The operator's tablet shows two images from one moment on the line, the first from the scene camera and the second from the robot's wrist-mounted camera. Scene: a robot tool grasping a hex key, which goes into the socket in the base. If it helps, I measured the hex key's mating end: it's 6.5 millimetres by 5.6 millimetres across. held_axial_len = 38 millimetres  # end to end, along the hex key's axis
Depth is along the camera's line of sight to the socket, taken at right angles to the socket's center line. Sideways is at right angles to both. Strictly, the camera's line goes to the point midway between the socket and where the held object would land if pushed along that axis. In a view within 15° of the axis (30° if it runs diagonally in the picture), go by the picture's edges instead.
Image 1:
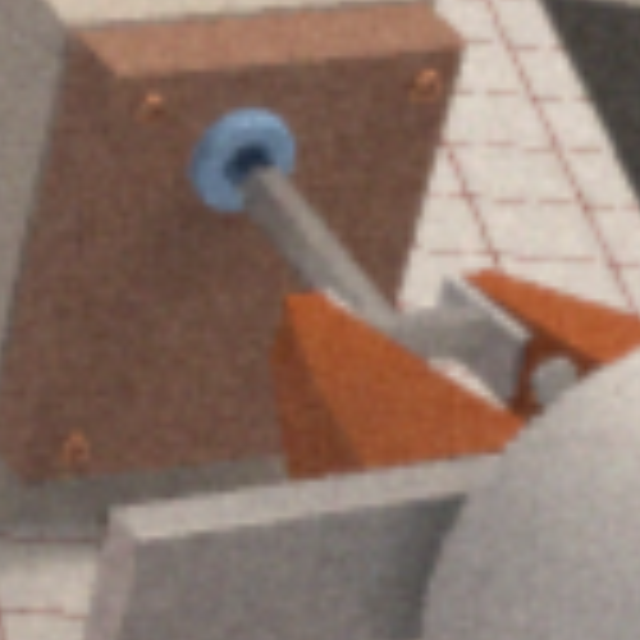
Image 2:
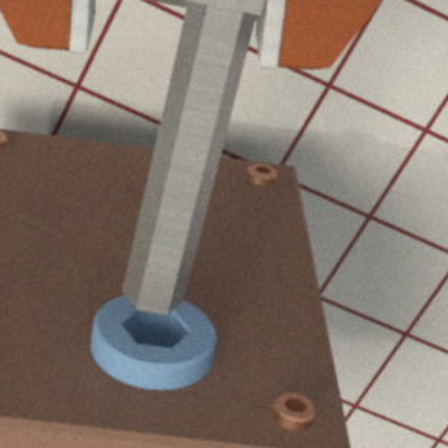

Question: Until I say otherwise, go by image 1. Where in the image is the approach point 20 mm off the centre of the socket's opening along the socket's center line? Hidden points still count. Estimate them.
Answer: (327, 247)
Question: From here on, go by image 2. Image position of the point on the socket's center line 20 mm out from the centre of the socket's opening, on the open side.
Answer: (182, 156)
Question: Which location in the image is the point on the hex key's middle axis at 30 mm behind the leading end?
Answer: (216, 33)
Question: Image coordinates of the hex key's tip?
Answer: (151, 299)
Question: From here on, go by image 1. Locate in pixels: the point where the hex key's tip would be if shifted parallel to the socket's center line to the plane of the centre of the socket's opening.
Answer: (250, 177)
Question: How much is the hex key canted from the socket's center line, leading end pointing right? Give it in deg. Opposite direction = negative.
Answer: 4
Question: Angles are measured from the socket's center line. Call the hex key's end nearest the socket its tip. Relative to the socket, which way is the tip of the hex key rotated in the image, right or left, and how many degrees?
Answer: Right, 4 degrees
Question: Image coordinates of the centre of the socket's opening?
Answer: (248, 167)
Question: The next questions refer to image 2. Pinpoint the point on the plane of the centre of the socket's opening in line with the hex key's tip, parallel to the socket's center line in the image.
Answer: (149, 316)
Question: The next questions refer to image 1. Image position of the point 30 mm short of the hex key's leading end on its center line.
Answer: (361, 315)
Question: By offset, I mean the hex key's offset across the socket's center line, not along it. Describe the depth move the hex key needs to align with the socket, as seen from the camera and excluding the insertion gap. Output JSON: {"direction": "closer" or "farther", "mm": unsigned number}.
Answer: {"direction": "closer", "mm": 2}
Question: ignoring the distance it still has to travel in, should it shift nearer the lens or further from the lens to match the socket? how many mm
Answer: nearer the lens, 2 mm
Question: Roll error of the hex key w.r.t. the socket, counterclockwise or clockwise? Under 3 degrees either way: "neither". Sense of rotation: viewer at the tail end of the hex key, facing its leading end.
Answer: neither
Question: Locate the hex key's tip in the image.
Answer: (258, 186)
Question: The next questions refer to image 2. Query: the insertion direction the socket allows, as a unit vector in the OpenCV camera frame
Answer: [-0.14, 0.90, 0.41]
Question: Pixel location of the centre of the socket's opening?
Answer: (155, 326)
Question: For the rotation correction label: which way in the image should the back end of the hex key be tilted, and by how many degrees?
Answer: Left, 4°
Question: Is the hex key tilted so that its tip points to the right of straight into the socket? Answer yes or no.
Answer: no
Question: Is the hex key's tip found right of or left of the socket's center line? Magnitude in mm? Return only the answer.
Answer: left, 1 mm
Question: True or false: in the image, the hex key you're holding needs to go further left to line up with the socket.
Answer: False
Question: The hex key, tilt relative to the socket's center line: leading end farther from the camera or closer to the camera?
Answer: closer
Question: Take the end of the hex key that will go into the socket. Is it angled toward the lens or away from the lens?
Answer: Toward the lens
